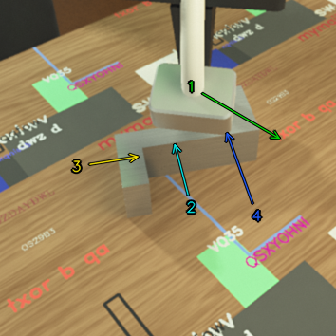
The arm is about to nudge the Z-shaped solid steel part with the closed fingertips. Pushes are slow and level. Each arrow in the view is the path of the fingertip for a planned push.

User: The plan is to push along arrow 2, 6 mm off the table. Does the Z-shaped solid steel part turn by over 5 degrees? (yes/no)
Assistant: yes
